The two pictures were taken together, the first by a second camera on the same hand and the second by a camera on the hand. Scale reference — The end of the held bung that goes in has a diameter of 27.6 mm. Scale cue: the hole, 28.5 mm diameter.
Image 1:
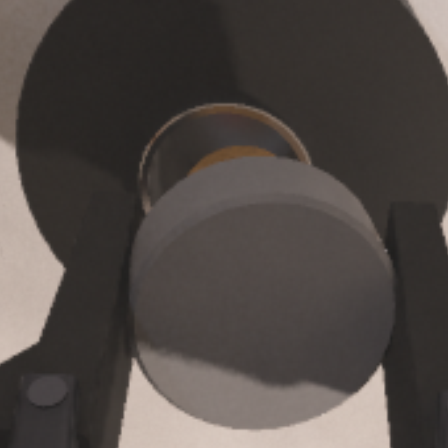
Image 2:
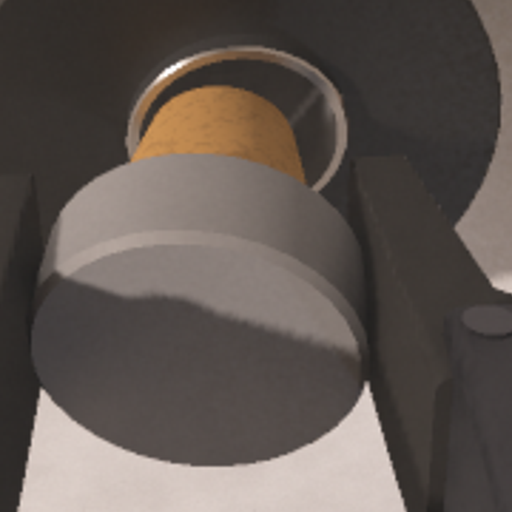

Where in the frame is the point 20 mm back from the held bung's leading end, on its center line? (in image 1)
(251, 253)
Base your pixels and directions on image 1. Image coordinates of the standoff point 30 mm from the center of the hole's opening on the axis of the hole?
(216, 267)
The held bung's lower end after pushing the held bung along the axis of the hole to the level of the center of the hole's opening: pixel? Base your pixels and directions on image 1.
(240, 194)
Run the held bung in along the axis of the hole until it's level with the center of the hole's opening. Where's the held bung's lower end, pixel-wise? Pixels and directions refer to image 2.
(220, 137)
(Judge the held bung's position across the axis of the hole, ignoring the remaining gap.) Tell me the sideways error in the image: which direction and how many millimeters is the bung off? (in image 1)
Right, 2.6 mm
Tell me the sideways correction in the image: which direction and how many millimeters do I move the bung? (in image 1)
Left, 2.6 mm
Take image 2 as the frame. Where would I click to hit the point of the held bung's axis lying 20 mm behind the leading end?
(208, 244)
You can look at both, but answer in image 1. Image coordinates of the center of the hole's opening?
(226, 188)
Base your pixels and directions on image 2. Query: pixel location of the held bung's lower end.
(221, 148)
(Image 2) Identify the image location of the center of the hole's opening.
(238, 143)
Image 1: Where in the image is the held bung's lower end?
(239, 200)
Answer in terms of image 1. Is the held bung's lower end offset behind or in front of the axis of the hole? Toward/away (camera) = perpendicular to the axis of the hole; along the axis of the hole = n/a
Behind
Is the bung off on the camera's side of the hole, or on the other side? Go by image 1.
the other side
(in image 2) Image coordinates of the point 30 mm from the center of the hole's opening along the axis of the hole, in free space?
(254, 293)
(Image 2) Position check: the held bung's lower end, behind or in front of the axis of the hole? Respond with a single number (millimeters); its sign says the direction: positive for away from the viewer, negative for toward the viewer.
-1.3
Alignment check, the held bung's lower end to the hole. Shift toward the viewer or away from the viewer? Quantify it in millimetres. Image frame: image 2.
Away, 1.3 mm
